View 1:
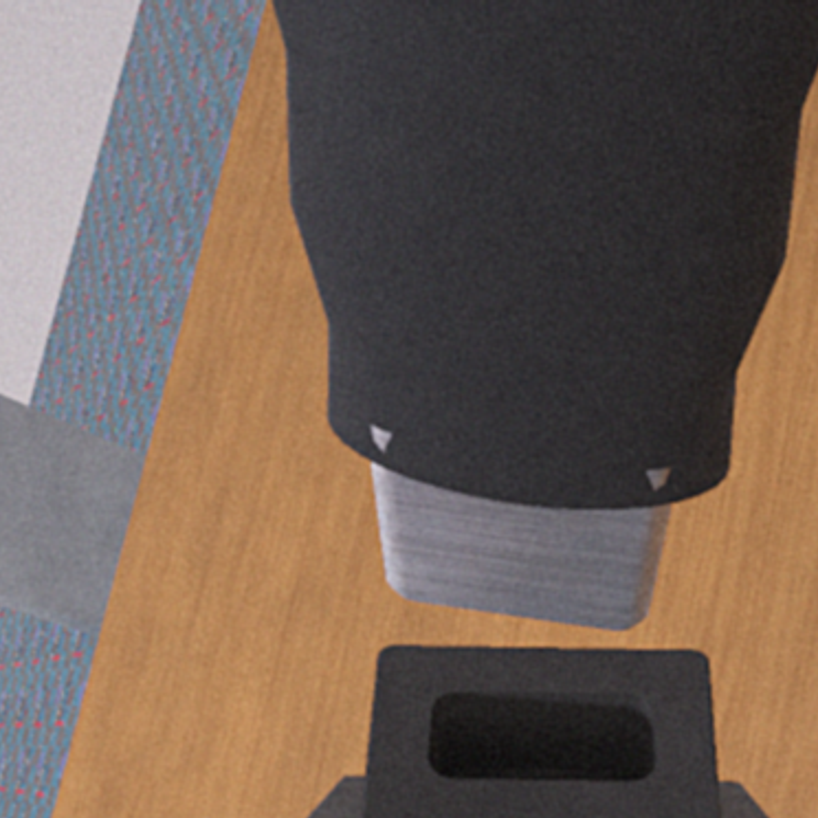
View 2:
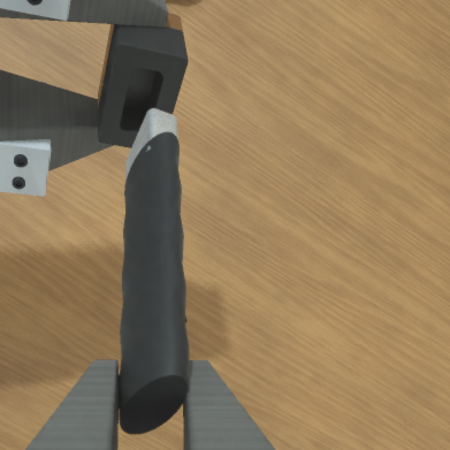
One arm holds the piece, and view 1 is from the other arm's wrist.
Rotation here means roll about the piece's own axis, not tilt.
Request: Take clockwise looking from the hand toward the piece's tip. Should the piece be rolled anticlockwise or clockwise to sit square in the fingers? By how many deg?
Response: 22° anticlockwise
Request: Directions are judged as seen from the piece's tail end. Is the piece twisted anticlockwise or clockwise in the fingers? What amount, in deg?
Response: 22° clockwise
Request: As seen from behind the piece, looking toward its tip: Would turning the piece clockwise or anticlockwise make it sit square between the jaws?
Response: anticlockwise
